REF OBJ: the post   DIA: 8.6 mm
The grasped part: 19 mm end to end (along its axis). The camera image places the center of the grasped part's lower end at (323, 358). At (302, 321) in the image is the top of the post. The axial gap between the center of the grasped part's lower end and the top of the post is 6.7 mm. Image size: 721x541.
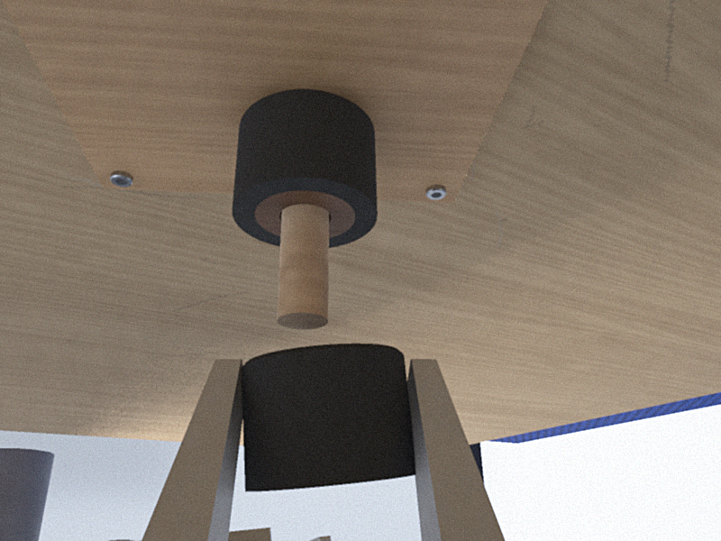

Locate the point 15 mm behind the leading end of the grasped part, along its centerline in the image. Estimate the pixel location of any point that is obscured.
(330, 454)
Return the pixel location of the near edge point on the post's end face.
(302, 312)
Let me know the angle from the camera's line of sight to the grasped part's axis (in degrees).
81 deg
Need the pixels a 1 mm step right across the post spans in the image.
6.0
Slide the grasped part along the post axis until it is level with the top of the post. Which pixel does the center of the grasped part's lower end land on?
(323, 319)
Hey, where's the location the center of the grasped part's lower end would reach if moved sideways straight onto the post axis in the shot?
(301, 360)
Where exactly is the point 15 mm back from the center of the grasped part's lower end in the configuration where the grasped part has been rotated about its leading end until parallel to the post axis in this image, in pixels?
(322, 454)
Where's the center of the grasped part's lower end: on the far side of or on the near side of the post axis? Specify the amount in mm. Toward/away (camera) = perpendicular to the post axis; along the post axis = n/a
Near side, 0.9 mm
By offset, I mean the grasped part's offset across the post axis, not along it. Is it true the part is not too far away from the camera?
Yes
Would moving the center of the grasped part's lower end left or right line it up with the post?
Left
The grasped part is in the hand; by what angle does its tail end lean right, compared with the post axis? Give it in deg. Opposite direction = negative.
5
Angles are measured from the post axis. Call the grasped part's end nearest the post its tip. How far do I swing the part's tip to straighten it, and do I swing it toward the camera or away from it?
7°, away from the camera
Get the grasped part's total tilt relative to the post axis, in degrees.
8 deg
